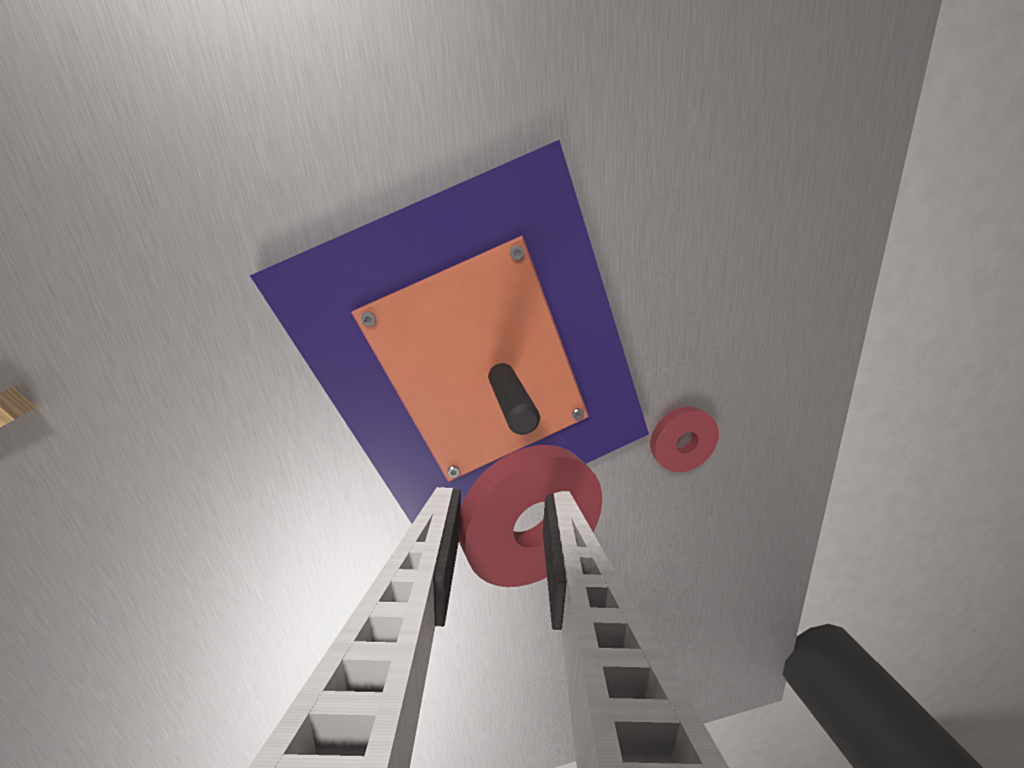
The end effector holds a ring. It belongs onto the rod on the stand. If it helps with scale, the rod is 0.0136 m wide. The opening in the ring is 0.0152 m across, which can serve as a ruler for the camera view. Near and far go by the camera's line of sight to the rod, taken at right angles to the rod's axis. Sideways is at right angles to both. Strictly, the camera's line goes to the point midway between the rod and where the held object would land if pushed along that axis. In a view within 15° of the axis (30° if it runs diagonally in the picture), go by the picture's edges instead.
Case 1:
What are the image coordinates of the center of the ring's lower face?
[526, 509]
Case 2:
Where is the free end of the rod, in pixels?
[525, 421]
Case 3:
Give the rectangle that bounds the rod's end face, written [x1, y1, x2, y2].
[513, 410, 536, 432]
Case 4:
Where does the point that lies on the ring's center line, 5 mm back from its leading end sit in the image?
[534, 520]
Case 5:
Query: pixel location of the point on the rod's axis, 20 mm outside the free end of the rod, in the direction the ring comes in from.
[537, 446]
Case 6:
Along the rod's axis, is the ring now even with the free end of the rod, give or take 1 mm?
no
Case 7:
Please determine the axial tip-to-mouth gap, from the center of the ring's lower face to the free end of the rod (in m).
0.049 m
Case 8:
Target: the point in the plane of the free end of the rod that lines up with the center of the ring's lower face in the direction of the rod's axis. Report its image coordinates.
[498, 432]
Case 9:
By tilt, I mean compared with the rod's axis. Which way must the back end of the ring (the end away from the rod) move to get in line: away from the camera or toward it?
Toward it
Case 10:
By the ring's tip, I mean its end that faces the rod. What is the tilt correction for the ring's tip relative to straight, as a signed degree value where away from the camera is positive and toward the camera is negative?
+6.0°
